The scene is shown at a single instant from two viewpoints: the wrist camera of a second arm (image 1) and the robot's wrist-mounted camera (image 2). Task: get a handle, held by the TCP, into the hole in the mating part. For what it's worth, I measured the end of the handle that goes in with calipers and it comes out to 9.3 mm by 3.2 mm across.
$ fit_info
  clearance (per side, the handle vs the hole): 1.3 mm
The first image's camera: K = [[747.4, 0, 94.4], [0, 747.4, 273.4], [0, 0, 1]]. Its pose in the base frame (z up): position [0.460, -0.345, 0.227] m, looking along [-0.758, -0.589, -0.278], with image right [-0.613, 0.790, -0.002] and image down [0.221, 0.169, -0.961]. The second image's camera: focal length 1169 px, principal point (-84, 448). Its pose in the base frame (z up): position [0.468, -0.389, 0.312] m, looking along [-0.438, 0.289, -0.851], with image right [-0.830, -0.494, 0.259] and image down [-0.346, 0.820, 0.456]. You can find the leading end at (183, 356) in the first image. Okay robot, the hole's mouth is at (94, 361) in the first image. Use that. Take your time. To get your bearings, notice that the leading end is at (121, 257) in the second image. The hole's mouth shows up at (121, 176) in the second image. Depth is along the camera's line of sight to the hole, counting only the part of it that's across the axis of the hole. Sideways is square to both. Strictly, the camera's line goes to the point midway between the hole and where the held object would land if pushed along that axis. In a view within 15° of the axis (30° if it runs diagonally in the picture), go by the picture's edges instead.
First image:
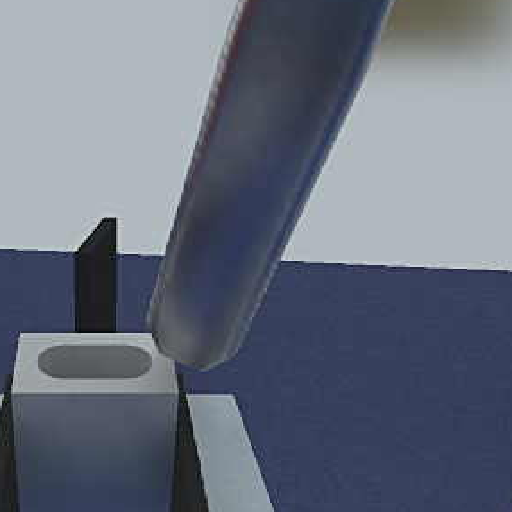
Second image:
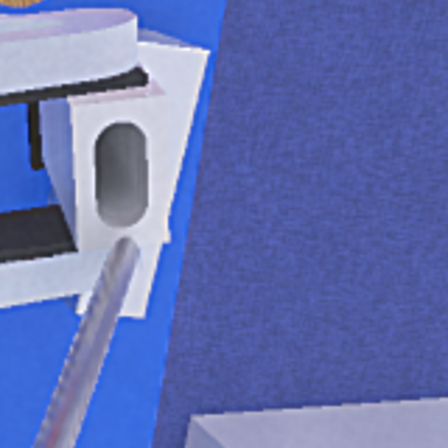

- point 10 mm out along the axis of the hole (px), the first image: (94, 276)
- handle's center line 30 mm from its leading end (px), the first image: (270, 119)
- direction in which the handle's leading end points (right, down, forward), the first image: [-0.11, 0.64, 0.76]
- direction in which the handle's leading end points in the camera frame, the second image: [0.31, -0.60, 0.74]
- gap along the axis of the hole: 0.9 mm
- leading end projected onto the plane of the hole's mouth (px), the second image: (120, 254)
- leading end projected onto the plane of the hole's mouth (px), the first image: (182, 363)

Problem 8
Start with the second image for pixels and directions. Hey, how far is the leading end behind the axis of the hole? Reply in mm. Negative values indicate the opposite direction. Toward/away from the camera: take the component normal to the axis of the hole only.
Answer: 8.0

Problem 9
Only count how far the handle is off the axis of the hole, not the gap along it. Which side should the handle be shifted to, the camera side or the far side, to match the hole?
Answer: The camera side, 8.0 mm.

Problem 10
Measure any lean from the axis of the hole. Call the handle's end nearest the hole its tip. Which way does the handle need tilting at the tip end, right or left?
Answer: Left

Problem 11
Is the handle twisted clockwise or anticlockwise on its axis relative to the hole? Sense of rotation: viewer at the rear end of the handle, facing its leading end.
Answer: clockwise

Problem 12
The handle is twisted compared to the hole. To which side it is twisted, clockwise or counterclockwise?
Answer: Clockwise
